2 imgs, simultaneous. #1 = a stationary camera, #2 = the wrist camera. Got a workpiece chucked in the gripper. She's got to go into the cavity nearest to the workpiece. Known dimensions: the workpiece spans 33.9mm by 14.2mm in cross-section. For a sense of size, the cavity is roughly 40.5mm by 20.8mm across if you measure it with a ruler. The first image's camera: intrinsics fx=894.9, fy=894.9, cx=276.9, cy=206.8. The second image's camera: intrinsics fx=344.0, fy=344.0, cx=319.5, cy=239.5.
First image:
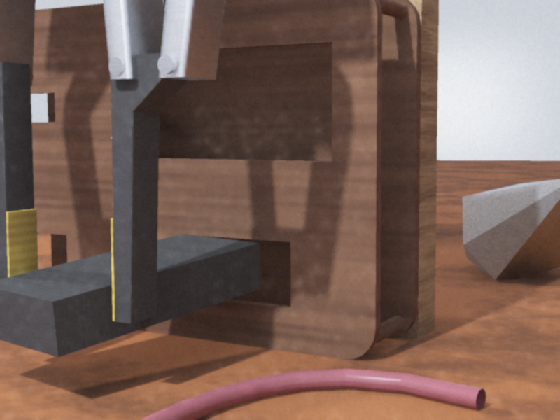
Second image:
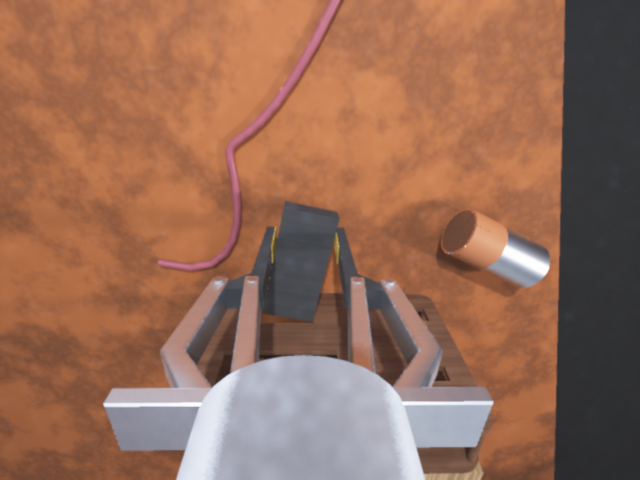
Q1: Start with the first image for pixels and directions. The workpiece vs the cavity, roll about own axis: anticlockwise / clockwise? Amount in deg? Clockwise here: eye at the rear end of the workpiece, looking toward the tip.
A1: 0.0 deg
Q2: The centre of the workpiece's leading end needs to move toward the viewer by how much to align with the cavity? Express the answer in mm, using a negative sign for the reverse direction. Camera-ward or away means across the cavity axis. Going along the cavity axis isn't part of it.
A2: 2
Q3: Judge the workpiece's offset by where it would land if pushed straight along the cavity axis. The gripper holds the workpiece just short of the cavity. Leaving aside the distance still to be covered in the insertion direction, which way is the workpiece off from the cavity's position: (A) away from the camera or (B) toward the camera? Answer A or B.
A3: A
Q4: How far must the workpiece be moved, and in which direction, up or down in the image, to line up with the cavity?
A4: 4 mm down
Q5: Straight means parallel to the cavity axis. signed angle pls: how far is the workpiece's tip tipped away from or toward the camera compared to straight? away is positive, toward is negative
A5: -12.5°
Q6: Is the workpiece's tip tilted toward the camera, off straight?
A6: Yes.
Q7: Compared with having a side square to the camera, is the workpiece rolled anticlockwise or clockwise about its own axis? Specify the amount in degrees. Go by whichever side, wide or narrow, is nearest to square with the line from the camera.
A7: Clockwise, 17.4 deg
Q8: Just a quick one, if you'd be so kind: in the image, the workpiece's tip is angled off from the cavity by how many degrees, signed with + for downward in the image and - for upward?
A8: -2.0°
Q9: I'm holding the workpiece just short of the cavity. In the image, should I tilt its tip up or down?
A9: Down
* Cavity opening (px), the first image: (235, 270)
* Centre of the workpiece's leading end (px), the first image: (221, 260)
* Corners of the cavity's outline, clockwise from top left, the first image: (184, 234), (290, 242), (290, 308), (184, 296)
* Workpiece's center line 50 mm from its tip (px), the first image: (94, 296)
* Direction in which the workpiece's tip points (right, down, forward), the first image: [0.66, -0.16, 0.73]
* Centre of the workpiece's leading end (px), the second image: (287, 311)
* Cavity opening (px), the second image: (284, 313)
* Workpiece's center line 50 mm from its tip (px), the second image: (303, 246)
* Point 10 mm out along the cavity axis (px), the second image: (284, 301)
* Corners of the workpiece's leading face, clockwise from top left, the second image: (264, 302), (311, 310), (312, 322), (262, 313)
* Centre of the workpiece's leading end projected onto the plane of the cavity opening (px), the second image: (288, 316)
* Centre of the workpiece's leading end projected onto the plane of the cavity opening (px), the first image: (228, 258)
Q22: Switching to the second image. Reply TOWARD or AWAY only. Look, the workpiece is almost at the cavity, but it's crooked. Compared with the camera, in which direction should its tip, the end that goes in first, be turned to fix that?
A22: AWAY
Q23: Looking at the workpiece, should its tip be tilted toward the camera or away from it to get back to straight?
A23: away
